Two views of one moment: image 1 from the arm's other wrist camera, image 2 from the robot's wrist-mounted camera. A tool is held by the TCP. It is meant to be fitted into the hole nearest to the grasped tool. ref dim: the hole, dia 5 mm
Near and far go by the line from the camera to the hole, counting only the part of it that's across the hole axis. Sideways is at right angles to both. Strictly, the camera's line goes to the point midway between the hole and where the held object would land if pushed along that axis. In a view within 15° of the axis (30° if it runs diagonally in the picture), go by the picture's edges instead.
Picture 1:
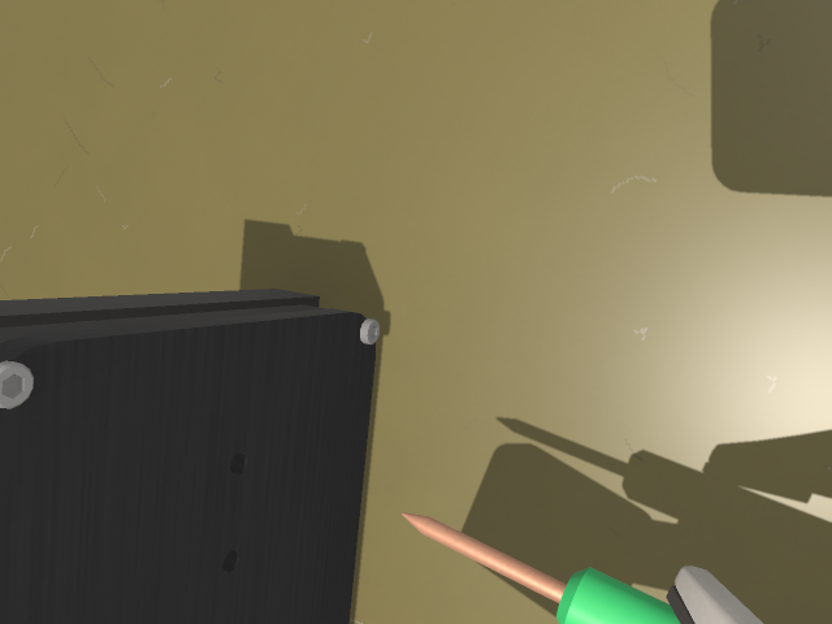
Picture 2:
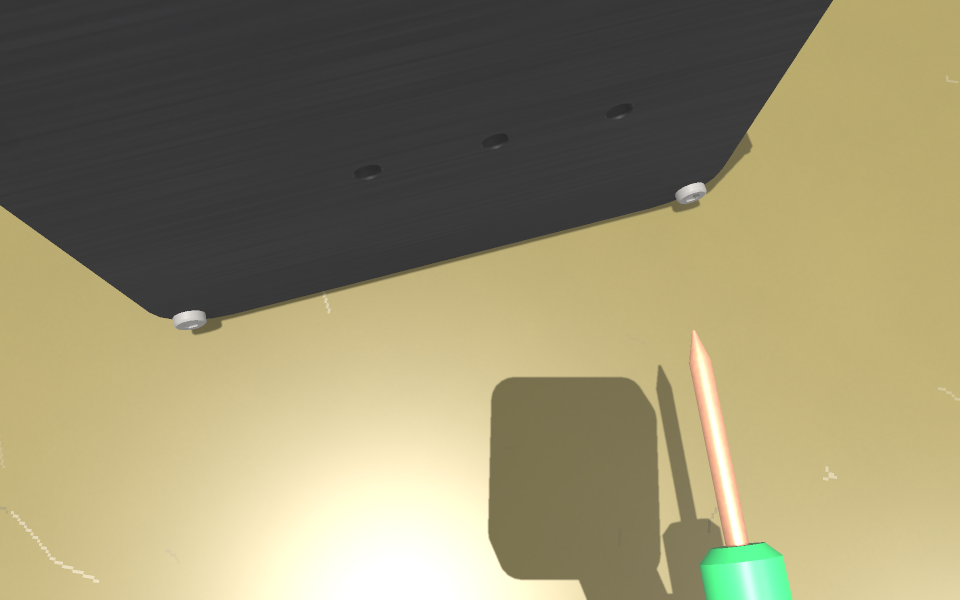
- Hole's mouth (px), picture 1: [238, 463]
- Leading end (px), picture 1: [402, 513]
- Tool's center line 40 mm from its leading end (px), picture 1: [607, 616]
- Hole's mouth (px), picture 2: [619, 111]
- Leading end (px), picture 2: [693, 330]
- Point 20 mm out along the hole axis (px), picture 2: [657, 217]
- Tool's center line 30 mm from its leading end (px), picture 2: [733, 526]
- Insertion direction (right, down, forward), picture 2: [-0.26, -0.92, 0.28]
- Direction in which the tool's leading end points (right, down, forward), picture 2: [-0.12, -0.95, 0.29]
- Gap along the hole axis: 39.1 mm
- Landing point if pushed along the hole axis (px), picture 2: [616, 118]
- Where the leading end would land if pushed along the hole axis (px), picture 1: [246, 461]
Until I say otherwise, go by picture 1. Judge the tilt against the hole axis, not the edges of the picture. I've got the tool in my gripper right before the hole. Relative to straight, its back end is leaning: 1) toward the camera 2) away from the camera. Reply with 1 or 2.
2
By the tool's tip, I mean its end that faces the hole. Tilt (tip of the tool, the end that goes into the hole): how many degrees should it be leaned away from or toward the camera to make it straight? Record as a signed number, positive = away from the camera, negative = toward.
4°
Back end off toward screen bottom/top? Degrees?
Toward screen bottom, 7°
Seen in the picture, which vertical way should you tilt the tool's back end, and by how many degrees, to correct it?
Up, 7°
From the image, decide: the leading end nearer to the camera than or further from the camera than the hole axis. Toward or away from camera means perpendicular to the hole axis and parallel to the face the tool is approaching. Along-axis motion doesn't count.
Further
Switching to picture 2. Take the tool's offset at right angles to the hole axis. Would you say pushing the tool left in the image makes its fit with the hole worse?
Yes
